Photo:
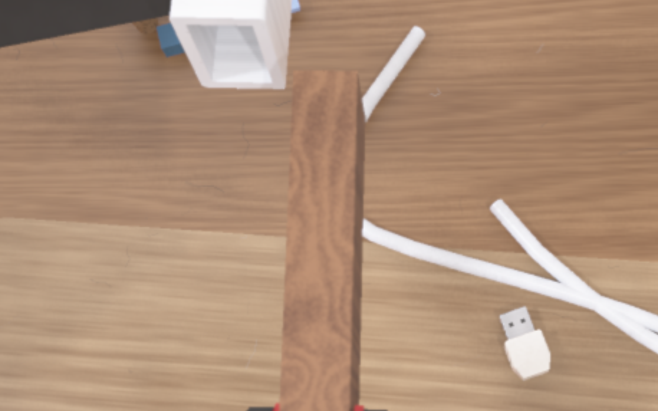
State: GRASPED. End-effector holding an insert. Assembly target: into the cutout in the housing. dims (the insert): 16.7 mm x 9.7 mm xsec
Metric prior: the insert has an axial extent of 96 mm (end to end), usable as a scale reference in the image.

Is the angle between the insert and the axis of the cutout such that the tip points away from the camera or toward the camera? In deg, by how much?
toward, 2.9°
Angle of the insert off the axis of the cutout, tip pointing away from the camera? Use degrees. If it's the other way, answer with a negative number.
-2.9
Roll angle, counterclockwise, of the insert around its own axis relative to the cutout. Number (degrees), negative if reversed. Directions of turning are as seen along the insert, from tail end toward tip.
0.0
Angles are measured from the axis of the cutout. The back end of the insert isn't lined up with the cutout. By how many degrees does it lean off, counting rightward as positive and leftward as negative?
+1.8°
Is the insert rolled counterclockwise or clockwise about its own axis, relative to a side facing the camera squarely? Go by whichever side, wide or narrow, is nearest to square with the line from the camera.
counterclockwise
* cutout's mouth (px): x=231, y=55
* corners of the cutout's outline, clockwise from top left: x=185, y=24, x=252, y=25, x=272, y=82, x=212, y=81
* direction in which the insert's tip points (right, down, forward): [0.00, -0.97, 0.23]
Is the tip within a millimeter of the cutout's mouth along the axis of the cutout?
no
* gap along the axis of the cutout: 6.4 mm
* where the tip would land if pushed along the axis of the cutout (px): x=333, y=59
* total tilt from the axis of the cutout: 3.4°
